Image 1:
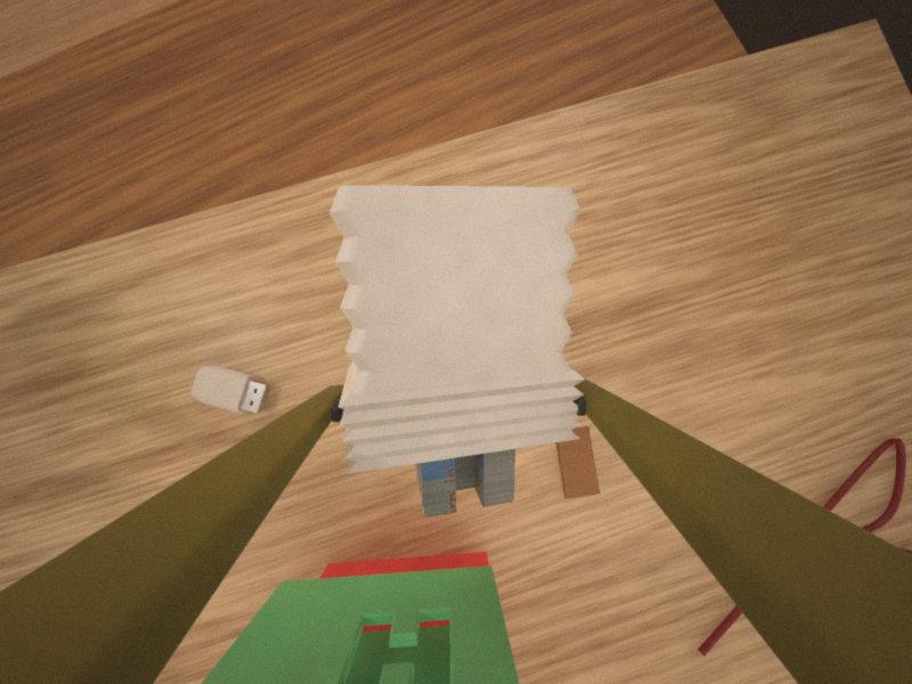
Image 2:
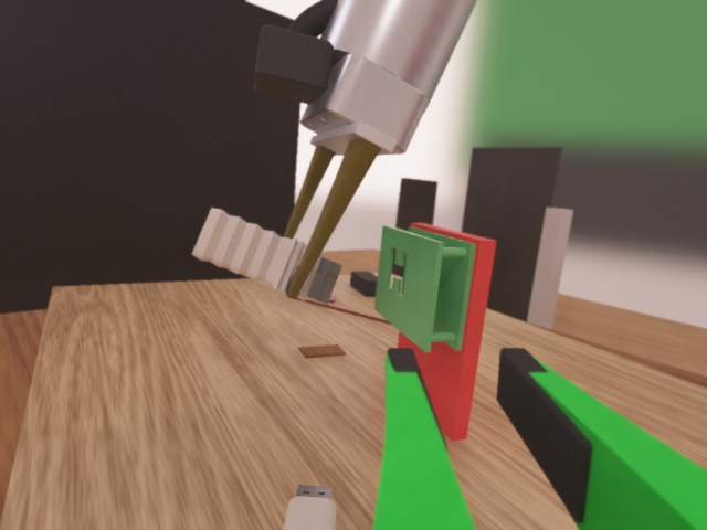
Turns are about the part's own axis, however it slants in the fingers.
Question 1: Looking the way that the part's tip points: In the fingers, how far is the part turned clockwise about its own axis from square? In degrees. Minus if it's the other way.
-12
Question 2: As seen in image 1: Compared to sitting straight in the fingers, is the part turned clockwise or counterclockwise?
Counterclockwise
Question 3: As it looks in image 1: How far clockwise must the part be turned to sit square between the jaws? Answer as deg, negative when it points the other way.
12
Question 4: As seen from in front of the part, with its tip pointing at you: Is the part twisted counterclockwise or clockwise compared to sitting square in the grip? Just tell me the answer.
Clockwise
